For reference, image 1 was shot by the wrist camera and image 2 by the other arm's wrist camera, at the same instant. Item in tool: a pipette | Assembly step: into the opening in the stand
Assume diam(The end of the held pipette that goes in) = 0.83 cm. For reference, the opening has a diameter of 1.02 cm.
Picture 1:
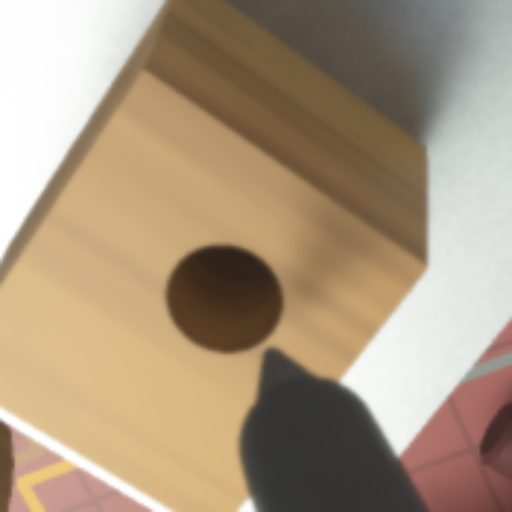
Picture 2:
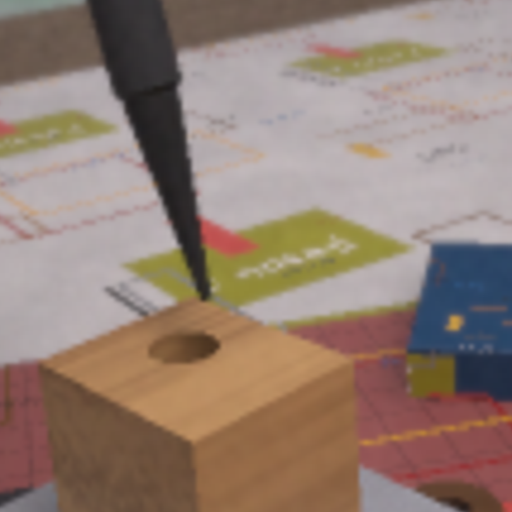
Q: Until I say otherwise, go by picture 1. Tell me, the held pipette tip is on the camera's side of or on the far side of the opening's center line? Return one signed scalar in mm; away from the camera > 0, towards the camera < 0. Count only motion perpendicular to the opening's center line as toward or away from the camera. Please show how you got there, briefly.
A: Picture 1: tip at (272, 355), opening at (224, 299)
Picture 2: tip at (206, 299), opening at (183, 347)
Let g be the gap along the axis, d the offset away from picture 1's camera, and s the offset to the right in picture 1
s ≈ 4.8 mm
In picture 1 it looks 3.6 mm out along the axis: 0.4 g + 0.92 d - 0.03 s = 3.6
In picture 2 it looks 6.4 mm out along the axis: 0.9 g - 0.21 d + 0.38 s = 6.4
Solving: g = 5.5 mm, d = 1.7 mm
Answer: 1.7

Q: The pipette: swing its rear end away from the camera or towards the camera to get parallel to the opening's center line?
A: away

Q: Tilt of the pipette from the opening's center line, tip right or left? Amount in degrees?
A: left, 6°
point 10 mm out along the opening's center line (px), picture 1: (214, 348)
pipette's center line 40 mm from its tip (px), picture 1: (324, 480)
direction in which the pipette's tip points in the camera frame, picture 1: [-0.20, -0.34, 0.92]
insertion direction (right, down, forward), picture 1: [-0.04, -0.54, 0.84]
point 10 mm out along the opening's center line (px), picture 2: (177, 281)
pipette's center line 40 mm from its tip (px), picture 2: (130, 24)
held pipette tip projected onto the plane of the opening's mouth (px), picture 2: (209, 334)
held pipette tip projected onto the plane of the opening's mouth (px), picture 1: (276, 329)

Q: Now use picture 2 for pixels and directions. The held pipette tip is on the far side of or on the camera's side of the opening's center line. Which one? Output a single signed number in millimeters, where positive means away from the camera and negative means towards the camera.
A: 3.4

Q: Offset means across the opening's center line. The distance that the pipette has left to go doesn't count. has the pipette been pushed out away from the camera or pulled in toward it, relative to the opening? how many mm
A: pushed out away from the camera, 3.4 mm
